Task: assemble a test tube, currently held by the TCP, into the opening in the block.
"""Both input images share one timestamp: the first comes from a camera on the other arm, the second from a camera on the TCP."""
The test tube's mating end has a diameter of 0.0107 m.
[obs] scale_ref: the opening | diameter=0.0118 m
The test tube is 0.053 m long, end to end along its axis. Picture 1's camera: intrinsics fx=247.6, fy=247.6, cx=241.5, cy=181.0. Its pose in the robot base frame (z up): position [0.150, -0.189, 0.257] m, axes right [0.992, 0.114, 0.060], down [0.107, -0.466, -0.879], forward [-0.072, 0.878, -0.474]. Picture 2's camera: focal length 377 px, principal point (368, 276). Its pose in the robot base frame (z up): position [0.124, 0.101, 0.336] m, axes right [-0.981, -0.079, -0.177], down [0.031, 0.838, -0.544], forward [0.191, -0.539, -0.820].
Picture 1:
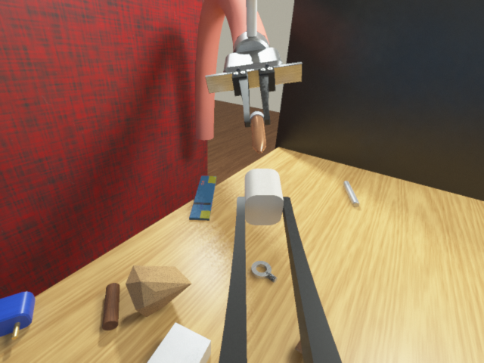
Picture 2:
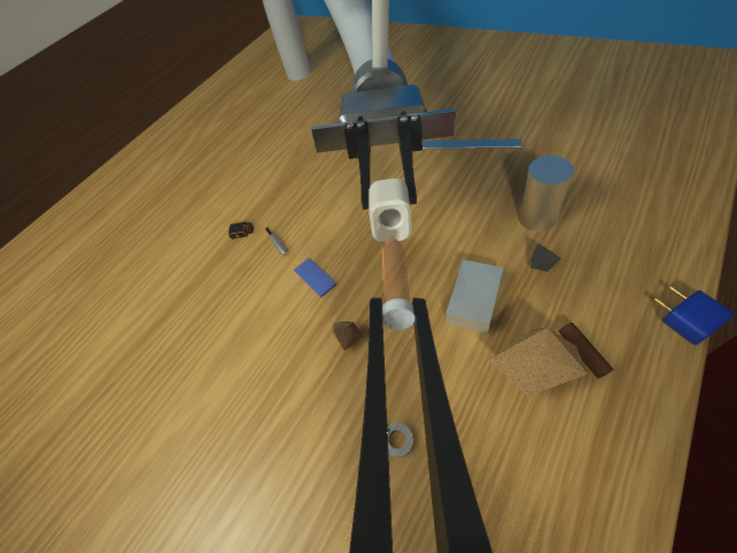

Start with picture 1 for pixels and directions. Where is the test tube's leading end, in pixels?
(259, 152)

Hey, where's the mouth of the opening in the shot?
(261, 179)

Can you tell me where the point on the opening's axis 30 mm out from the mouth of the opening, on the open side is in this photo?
(259, 153)

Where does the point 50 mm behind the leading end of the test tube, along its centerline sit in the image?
(257, 119)

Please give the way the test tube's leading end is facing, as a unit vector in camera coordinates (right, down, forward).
[0.00, 0.67, -0.74]

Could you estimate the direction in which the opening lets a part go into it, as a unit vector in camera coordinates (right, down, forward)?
[0.00, 0.67, -0.74]

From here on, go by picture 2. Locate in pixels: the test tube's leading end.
(392, 238)

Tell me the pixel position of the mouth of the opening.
(390, 219)

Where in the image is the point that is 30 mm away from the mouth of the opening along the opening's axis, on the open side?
(393, 253)

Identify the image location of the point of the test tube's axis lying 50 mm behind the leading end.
(398, 313)

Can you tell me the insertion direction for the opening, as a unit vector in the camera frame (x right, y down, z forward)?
[0.00, -0.68, 0.74]

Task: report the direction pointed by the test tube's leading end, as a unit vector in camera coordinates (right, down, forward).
[0.00, -0.67, 0.74]

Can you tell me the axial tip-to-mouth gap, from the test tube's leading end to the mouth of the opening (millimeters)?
24.4 mm

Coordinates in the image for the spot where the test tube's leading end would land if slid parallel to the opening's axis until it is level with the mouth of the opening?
(389, 211)

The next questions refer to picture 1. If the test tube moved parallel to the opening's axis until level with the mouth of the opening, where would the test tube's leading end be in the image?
(261, 174)

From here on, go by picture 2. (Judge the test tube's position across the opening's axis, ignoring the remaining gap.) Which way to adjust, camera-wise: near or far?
Far.

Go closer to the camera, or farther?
Farther.
